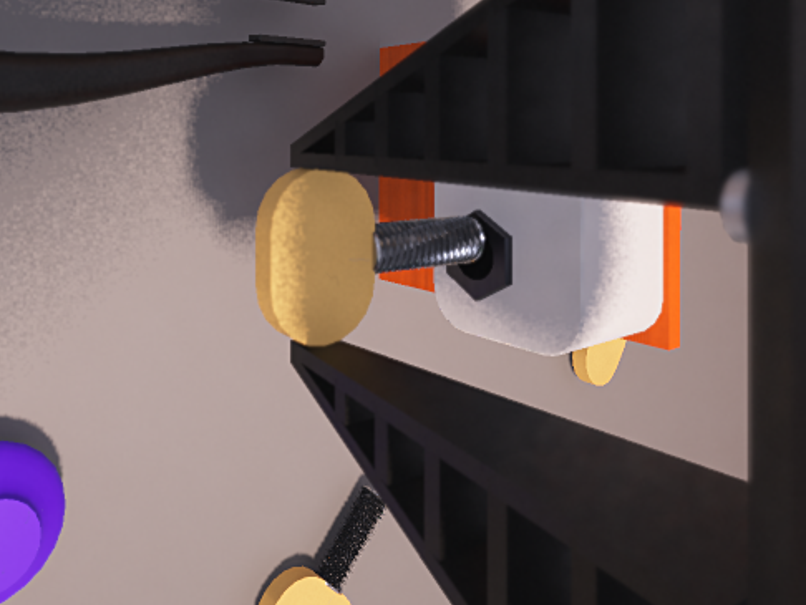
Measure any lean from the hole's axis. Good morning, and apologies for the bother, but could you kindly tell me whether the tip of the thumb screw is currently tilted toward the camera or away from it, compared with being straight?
Toward
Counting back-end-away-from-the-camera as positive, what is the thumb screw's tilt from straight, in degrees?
4 degrees
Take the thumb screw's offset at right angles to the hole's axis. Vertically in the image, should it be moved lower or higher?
Lower
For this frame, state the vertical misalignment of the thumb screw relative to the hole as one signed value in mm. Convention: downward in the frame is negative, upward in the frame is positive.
+4 mm
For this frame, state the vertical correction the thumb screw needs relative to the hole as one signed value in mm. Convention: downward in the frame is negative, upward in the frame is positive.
-4 mm
